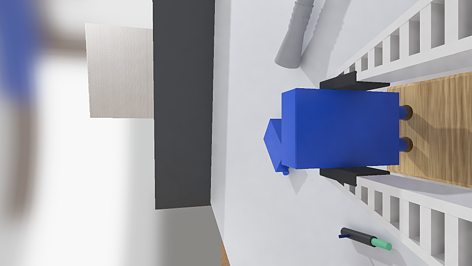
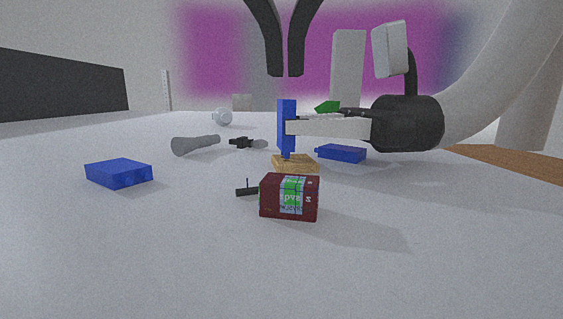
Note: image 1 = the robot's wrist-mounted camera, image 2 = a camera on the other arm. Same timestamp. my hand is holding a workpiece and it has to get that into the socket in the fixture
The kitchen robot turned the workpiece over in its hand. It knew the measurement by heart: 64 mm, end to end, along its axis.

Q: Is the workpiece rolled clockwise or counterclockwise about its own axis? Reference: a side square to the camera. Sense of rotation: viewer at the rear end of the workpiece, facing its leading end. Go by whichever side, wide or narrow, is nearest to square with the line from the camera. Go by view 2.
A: Counterclockwise
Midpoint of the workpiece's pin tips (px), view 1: (401, 128)
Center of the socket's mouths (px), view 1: (405, 128)
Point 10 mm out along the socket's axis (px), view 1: (389, 128)
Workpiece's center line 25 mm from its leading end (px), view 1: (360, 128)
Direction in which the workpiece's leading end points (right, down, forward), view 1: [0.97, 0.00, 0.23]
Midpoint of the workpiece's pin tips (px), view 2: (285, 156)
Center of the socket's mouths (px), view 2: (285, 158)
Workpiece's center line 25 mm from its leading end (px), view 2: (285, 135)
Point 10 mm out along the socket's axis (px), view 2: (285, 150)
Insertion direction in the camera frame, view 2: [-0.01, 0.97, 0.25]
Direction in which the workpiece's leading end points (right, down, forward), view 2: [-0.01, 0.97, 0.25]
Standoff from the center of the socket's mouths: 2.2 mm
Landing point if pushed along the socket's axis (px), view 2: (285, 158)
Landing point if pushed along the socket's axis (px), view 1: (405, 128)
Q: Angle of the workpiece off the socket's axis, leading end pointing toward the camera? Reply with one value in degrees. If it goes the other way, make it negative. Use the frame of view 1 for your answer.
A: 0.0
